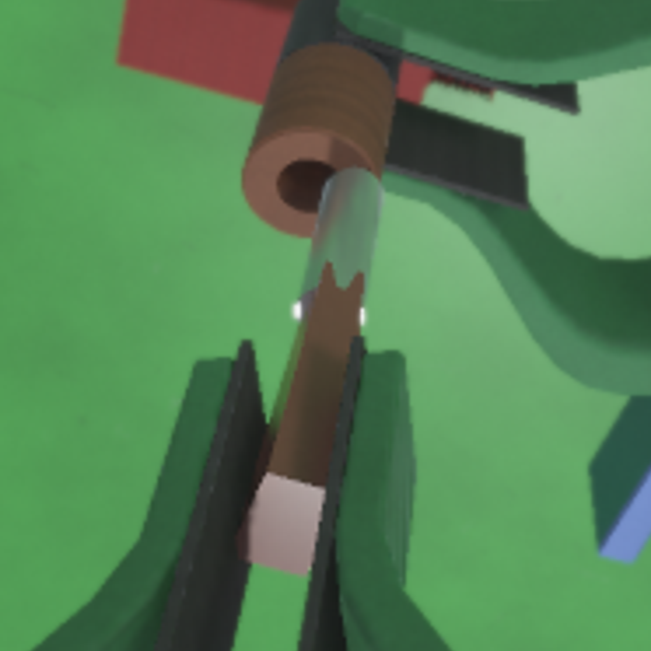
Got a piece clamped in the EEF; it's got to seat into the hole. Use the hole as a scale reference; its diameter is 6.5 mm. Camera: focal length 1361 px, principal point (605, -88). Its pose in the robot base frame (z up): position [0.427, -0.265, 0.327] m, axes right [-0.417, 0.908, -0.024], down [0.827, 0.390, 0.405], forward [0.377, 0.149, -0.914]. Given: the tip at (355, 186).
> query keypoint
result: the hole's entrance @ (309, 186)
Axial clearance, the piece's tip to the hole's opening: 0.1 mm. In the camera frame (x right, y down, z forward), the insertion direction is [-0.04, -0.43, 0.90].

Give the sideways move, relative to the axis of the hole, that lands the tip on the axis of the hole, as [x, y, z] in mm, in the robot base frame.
[1.9, -4.1, 0.3]
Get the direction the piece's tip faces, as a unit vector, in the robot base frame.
[0.00, -0.07, -1.00]
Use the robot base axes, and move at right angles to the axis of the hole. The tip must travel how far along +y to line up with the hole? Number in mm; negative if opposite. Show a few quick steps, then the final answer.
Move right ≈ -4.3 mm, along [-0.17, 0.98, -0.07]
Move to the far side ≈ 1.2 mm, along [0.99, 0.16, -0.01]
y: -4.3 × 0.98 + 1.2 × 0.16 = -4.0 mm
Final answer: -4.0
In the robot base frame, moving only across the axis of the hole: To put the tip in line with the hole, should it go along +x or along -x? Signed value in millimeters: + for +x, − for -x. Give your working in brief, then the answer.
Move right ≈ -4.3 mm, along [-0.17, 0.98, -0.07]
Move to the far side ≈ 1.2 mm, along [0.99, 0.16, -0.01]
x: -4.3 × -0.17 + 1.2 × 0.99 = 1.9 mm
Final answer: 1.9
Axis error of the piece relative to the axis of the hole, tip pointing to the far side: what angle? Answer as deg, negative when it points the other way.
0
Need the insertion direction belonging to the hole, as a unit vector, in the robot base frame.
[0.00, -0.07, -1.00]
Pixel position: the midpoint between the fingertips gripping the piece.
(312, 401)
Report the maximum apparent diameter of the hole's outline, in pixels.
66 px
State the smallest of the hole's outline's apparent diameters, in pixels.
53 px
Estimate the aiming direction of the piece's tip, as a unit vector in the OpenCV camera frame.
[-0.04, -0.43, 0.90]
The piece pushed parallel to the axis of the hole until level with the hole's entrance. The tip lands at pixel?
(355, 185)
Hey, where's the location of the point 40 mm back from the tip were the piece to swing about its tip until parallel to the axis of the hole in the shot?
(287, 524)
